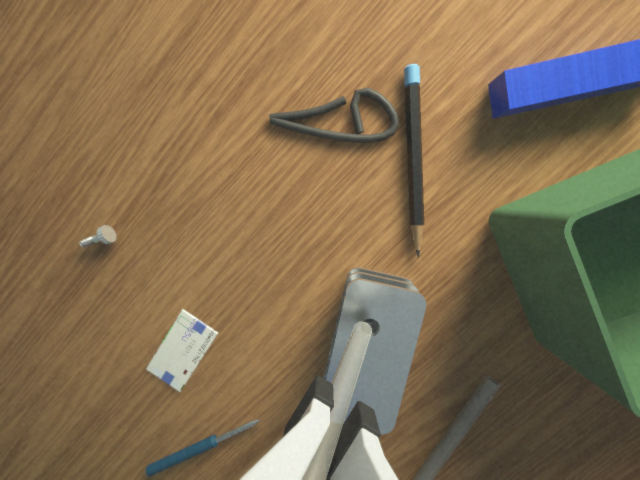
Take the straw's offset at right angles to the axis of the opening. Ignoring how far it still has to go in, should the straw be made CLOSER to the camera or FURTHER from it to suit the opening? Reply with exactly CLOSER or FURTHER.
FURTHER
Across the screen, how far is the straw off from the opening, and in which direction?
4 mm to the left
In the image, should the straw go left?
No
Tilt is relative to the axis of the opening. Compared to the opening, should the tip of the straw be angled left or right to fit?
Left.
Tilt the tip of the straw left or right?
Left
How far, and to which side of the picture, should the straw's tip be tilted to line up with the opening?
17° to the left
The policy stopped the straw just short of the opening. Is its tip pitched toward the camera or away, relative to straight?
Its tip is pitched toward the camera.
